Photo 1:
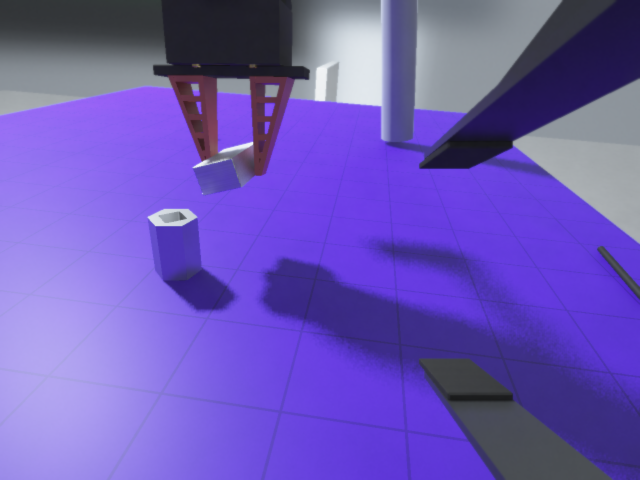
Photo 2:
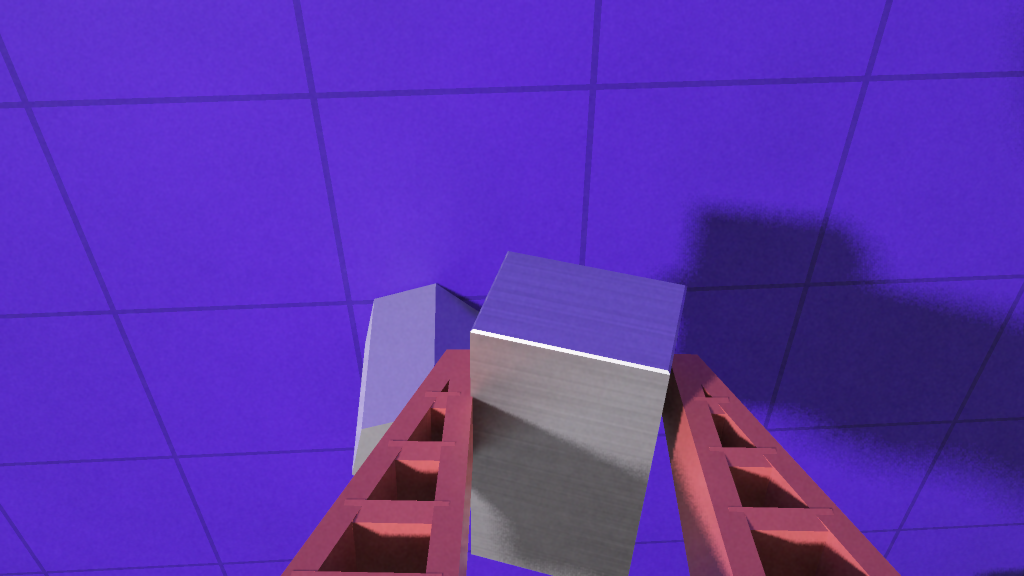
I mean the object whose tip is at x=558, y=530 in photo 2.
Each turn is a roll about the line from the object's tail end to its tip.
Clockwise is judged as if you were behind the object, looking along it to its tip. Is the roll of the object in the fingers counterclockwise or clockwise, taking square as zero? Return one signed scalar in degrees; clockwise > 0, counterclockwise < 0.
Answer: 15
